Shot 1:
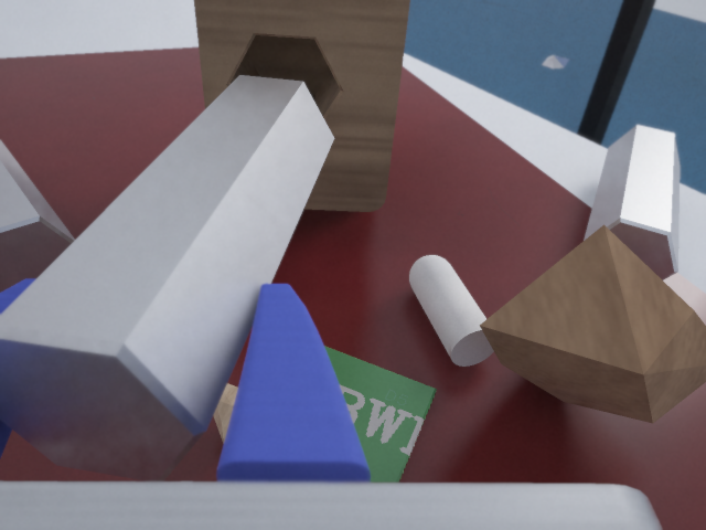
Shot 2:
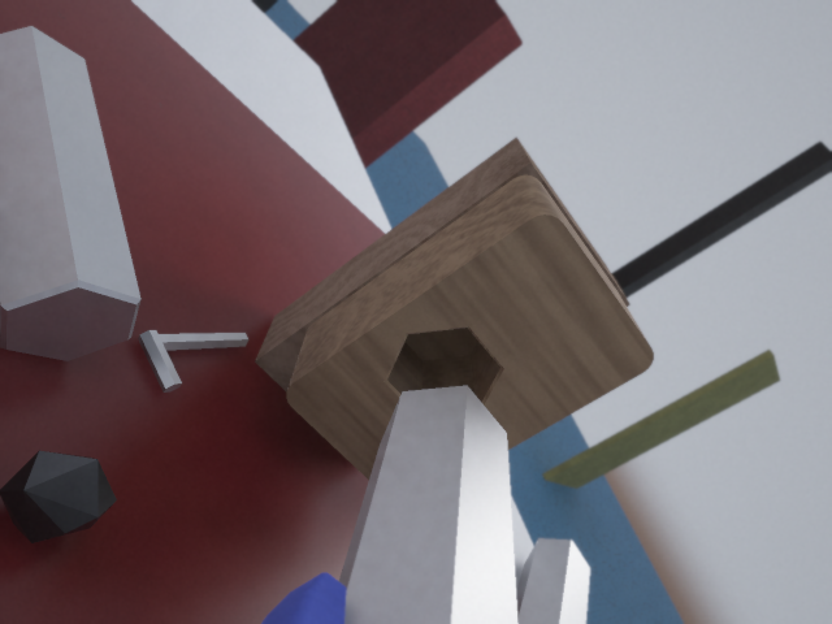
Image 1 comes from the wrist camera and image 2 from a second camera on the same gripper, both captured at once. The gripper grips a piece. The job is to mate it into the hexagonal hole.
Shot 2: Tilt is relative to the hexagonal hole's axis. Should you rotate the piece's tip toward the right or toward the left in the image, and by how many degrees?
Toward the left, 5°
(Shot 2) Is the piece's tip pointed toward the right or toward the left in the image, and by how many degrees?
Toward the right, 5°
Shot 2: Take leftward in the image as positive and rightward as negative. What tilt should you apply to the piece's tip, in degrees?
5°
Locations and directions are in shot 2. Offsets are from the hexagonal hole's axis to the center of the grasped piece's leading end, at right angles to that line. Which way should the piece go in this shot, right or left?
It should go right.
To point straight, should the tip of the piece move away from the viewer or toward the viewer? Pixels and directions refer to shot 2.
toward
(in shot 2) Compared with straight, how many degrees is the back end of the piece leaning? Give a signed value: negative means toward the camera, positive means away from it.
-9°
